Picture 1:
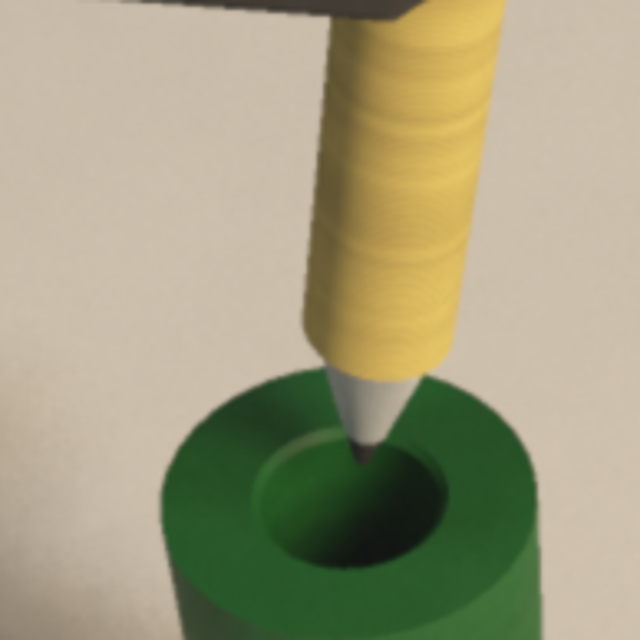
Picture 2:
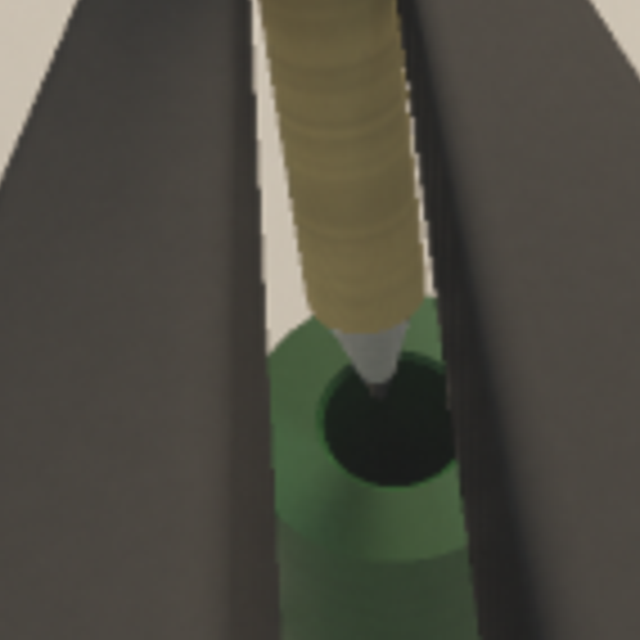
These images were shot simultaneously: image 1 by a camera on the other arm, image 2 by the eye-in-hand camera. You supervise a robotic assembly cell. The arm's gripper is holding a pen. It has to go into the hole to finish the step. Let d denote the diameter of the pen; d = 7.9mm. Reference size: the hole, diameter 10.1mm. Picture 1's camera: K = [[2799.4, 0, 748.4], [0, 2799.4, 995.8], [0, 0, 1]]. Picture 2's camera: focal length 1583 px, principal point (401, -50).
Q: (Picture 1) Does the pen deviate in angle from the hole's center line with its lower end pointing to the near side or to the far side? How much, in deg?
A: 2 degrees to the far side
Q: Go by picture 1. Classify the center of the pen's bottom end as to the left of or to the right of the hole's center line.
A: right
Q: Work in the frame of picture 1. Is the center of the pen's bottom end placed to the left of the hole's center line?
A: no
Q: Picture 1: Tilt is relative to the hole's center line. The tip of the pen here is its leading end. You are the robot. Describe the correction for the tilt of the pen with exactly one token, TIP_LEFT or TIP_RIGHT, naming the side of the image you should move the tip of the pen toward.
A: TIP_RIGHT
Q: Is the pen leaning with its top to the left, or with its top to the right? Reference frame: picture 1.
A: Top to the right
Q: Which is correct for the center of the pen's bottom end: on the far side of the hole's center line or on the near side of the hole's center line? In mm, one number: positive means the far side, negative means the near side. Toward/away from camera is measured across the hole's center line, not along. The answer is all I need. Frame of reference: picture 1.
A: +0.6
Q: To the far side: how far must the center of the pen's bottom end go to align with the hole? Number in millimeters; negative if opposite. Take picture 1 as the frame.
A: -0.6
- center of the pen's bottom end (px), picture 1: (361, 459)
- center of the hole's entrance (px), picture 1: (349, 496)
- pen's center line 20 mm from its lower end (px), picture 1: (396, 178)
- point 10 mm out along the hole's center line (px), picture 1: (334, 363)
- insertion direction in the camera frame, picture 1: [-0.04, 0.56, 0.83]
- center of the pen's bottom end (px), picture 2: (380, 394)
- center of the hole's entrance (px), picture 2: (395, 417)
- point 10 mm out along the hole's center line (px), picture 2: (390, 332)
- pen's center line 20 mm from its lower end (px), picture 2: (350, 172)
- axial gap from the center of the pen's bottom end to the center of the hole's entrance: 2.2 mm
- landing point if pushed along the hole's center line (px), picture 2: (381, 412)
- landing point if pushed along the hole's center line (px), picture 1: (364, 488)
